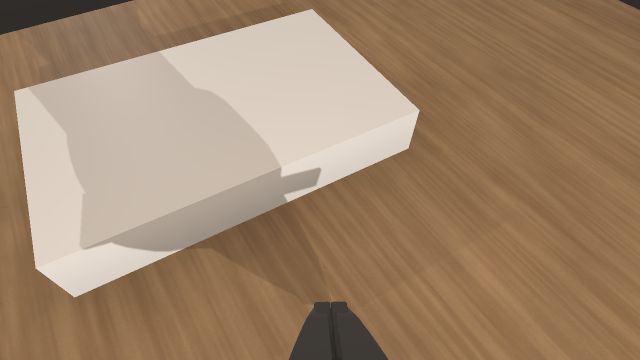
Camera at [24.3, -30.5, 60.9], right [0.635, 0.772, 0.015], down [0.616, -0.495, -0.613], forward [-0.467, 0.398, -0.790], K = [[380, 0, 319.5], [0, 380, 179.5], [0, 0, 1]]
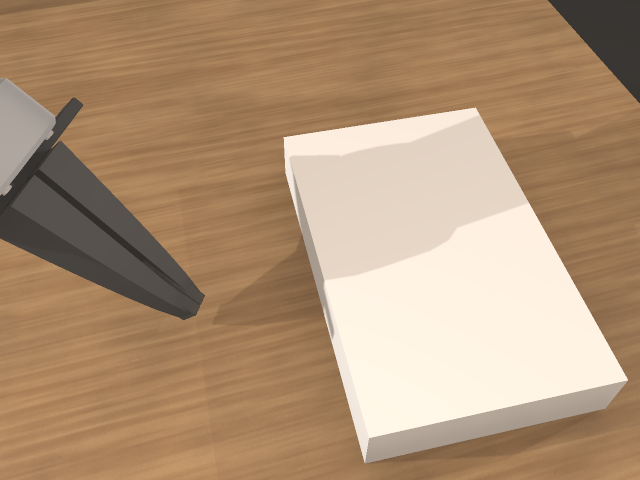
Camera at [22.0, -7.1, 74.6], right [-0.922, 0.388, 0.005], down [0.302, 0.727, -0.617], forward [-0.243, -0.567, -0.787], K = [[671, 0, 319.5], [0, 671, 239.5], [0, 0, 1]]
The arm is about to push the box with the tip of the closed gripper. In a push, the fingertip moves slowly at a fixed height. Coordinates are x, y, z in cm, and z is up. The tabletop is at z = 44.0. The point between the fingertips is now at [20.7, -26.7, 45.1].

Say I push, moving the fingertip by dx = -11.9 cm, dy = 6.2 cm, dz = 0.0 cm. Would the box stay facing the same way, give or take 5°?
No.

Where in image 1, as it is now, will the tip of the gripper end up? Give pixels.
[282, 103]

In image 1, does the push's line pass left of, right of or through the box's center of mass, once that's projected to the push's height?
Right of it

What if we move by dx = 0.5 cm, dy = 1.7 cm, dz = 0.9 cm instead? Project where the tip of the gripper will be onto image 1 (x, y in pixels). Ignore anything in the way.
[370, 289]
